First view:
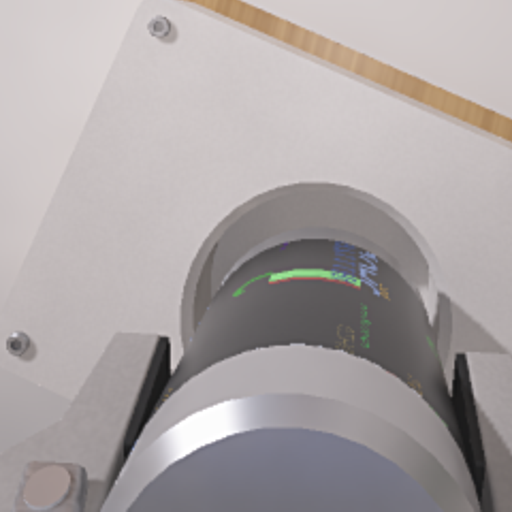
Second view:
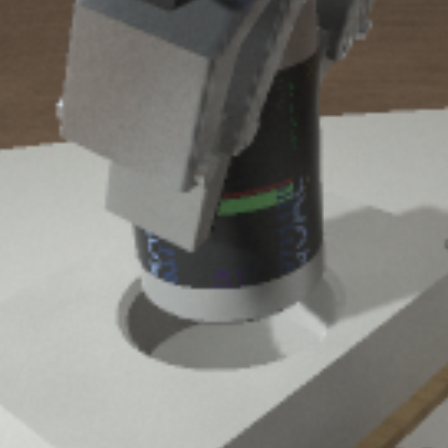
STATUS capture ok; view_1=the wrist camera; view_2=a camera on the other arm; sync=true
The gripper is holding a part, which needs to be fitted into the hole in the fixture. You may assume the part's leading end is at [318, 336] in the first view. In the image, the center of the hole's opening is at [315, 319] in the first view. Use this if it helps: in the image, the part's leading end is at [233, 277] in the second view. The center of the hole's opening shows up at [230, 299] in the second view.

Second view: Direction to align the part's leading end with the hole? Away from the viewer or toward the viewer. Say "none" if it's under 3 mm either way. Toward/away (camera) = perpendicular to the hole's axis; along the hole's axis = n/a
none
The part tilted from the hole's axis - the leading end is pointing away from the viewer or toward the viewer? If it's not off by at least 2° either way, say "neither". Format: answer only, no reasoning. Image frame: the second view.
neither
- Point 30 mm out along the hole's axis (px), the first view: [305, 404]
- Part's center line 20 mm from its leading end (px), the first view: [312, 393]
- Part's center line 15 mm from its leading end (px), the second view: [227, 214]
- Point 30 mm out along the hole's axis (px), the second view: [218, 172]
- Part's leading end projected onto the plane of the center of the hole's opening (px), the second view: [235, 298]
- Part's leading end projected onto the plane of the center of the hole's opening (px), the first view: [319, 324]
